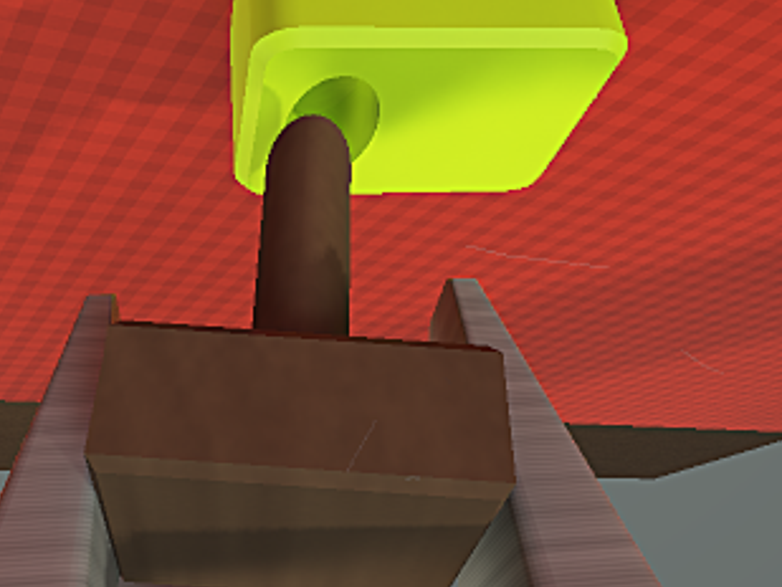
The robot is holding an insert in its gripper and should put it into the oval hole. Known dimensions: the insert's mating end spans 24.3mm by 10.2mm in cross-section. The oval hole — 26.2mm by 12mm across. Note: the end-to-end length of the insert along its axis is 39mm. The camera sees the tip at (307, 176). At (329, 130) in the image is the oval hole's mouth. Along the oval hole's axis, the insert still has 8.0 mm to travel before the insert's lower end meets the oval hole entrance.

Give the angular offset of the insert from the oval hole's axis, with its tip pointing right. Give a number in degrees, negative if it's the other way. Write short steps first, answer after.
Tip at (307, 176)
30 mm back along its center line: (294, 438)
If it were straight, that would be at (330, 450)
The difference has a component of 33.6 px left
At about 10.13 px/mm, that's 33.6 / 10.13 = 3.3 mm
Its tail end leans asin(3.3 / 30) = 6° that way, so its tip points right
Answer: 6

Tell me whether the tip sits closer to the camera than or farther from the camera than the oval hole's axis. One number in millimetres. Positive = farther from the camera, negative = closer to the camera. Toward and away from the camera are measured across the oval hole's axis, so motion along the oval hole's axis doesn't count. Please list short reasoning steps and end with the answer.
Tip at (307, 176), oval hole at (329, 130)
Gap along the axis ≈ 8.0 mm
Pushed straight in, it lands at (302, 117)
Its miss has a component of 15.0 px closer to the camera
Scale that way ≈ 3.84 px/mm
Offset = 15.0 / 3.84 = 3.9 mm
Answer: -3.9

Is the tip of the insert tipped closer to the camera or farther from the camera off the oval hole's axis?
Farther

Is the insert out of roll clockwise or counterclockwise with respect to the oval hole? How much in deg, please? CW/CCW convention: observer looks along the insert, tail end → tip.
Counterclockwise, 3 deg
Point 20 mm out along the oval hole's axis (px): (345, 284)
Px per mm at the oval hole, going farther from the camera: 3.7
